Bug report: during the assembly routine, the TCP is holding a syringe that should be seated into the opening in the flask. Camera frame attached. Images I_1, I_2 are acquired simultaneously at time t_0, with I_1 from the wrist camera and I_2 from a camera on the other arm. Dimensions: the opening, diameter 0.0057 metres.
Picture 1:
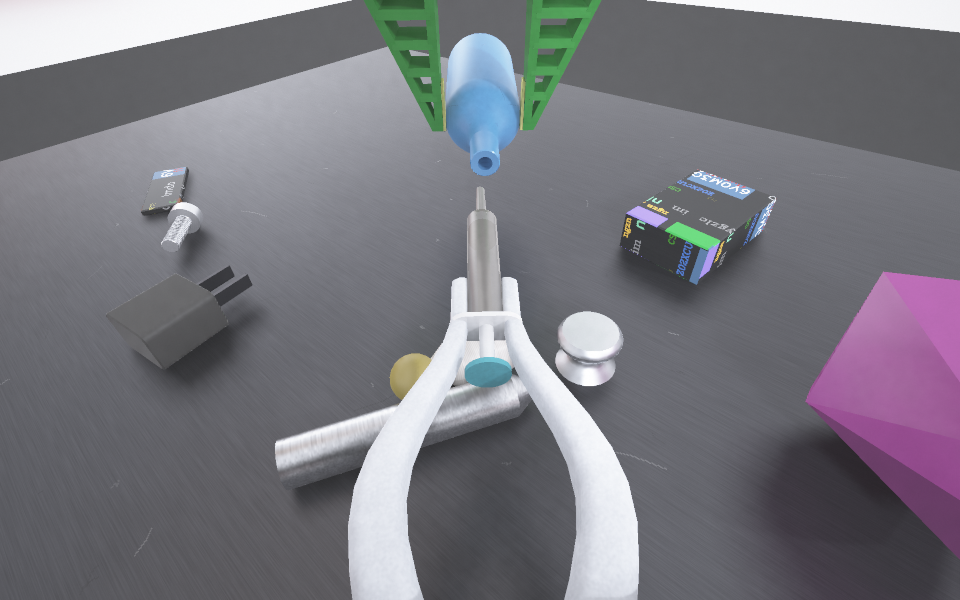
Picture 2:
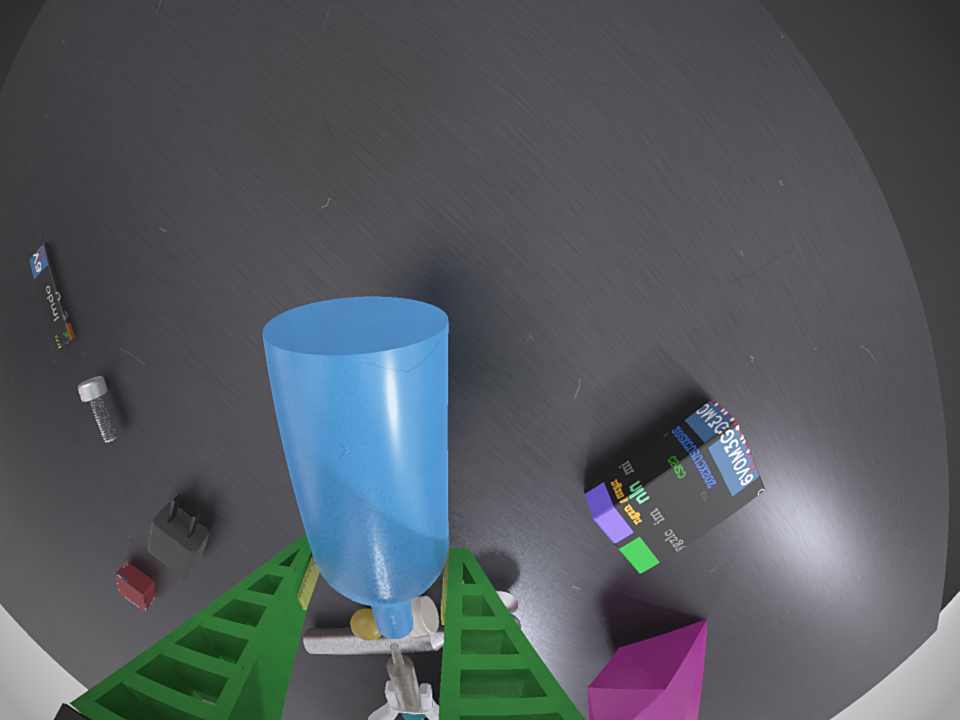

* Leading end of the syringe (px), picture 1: (480, 190)
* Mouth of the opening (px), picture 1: (485, 163)
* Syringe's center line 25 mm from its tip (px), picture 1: (482, 235)
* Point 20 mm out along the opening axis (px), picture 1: (486, 192)
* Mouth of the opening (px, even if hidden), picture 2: (395, 624)
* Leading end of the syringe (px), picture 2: (394, 646)
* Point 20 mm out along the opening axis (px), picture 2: (401, 652)
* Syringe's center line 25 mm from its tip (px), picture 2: (401, 672)
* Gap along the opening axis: 17.1 mm
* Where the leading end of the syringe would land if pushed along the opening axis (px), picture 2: (388, 621)
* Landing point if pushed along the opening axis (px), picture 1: (479, 165)

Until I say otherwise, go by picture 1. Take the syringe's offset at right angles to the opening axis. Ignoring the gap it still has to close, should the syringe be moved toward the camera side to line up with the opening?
Yes

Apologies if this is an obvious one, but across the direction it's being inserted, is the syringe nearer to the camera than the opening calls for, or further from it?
further

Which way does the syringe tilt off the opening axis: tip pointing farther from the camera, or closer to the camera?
Closer

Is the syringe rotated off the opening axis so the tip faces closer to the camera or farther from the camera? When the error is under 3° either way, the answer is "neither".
neither
